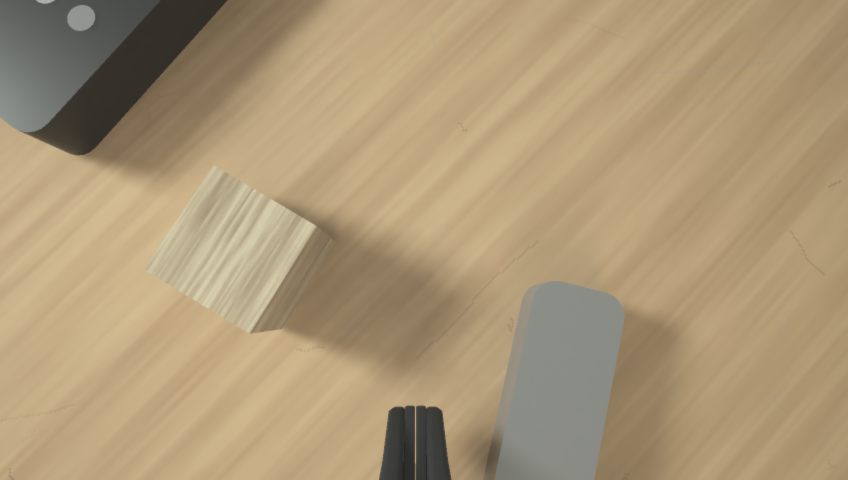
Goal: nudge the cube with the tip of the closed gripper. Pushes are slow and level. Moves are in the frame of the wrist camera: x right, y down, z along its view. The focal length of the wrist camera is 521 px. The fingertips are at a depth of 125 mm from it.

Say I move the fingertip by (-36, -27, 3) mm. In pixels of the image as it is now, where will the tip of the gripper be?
(267, 300)

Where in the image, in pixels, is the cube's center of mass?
(250, 254)

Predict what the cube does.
It slides, and turns clockwise by about 15° (seen from above).
